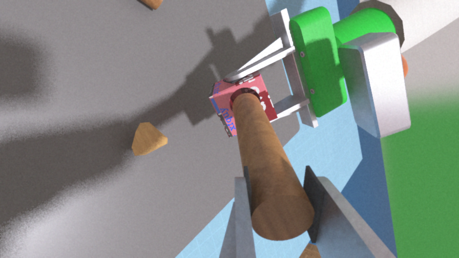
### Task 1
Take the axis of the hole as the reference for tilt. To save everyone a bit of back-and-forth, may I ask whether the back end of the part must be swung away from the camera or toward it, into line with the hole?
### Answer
Toward

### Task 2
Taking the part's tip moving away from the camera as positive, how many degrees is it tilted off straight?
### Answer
-2°

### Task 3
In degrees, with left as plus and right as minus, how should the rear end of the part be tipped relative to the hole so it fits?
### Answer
+2°
